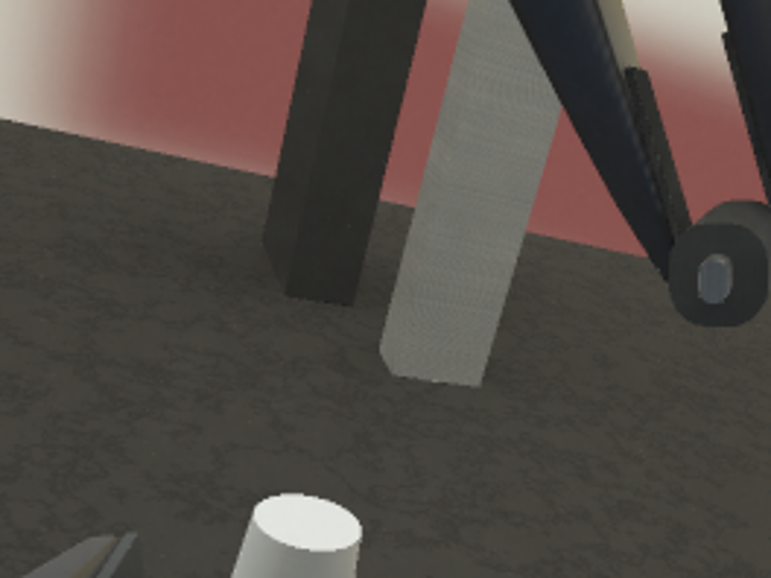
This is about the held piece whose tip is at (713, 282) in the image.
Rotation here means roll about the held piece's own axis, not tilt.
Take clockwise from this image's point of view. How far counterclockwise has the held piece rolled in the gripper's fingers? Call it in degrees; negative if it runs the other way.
-17
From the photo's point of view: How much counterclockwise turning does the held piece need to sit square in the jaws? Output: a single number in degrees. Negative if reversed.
17
